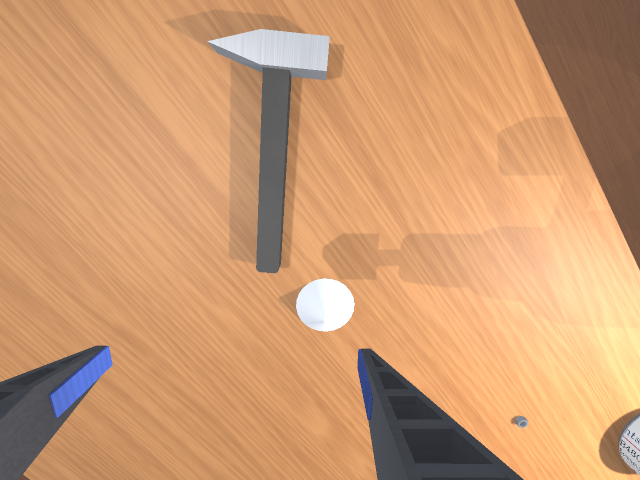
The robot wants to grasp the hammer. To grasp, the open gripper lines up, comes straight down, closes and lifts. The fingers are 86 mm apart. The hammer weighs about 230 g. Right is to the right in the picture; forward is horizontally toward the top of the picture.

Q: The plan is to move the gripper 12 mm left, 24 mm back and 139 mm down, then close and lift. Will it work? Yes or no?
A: No

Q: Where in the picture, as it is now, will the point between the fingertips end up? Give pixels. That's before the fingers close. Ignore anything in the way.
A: (270, 273)

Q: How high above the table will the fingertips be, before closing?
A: 8 mm
